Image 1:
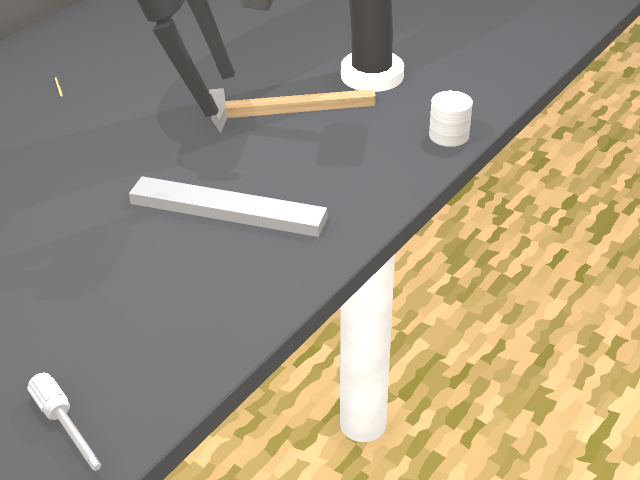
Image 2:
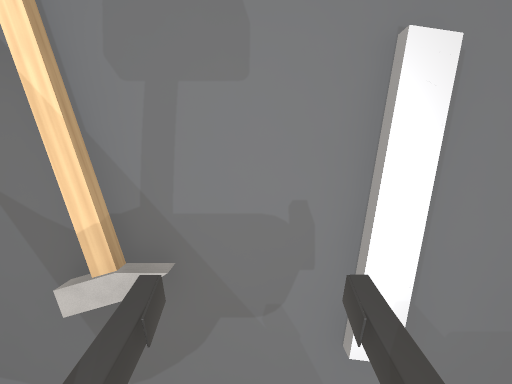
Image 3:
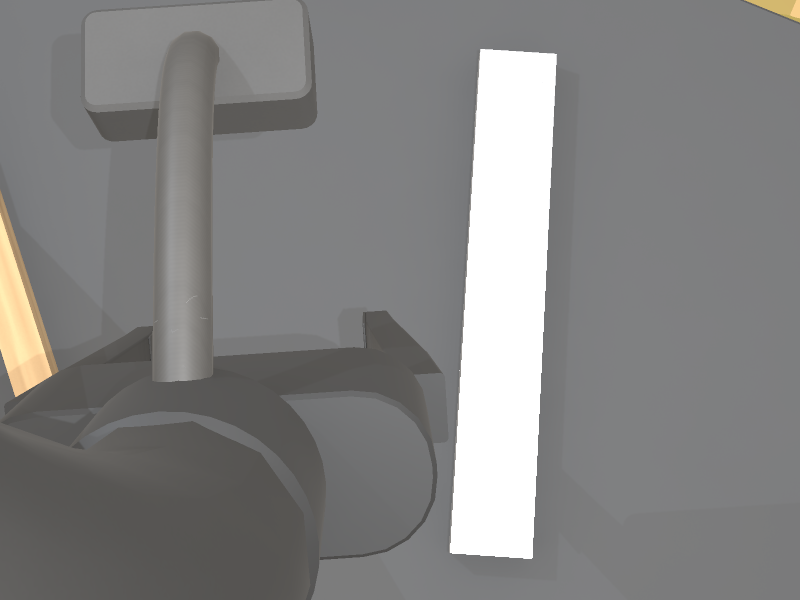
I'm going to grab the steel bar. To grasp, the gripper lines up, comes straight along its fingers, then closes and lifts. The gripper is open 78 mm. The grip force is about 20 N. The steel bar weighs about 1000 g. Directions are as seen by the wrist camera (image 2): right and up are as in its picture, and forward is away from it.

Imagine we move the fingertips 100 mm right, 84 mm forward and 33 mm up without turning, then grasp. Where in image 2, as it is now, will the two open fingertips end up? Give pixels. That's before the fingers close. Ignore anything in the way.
(340, 204) and (449, 204)

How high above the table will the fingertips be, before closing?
9 mm

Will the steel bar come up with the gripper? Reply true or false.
true

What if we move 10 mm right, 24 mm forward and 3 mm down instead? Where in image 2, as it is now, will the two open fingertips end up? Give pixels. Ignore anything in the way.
(197, 279) and (349, 279)

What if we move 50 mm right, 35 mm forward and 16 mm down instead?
(274, 297) and (416, 297)

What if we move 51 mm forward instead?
(189, 261) and (319, 260)

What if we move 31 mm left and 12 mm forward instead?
(106, 280) and (271, 279)
